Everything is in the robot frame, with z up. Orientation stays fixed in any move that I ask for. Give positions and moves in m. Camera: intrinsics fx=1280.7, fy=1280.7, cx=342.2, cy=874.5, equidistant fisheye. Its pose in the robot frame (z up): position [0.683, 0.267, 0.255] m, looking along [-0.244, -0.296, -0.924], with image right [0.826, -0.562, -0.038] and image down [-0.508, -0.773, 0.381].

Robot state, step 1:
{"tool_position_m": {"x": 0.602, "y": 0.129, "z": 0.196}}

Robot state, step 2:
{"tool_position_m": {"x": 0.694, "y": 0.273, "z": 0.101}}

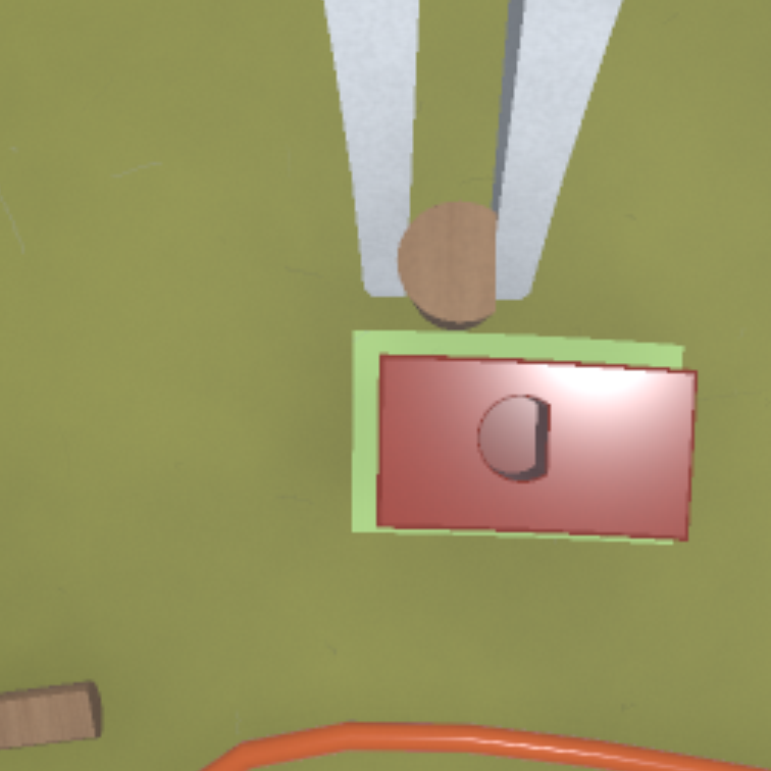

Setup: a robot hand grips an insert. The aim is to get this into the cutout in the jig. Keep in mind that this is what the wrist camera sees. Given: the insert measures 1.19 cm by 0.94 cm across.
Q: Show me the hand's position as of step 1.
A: {"x": 0.602, "y": 0.129, "z": 0.196}
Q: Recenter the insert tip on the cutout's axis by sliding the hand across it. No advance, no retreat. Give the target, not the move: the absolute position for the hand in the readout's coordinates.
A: {"x": 0.691, "y": 0.249, "z": 0.101}
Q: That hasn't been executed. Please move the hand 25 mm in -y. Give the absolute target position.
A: {"x": 0.694, "y": 0.248, "z": 0.101}
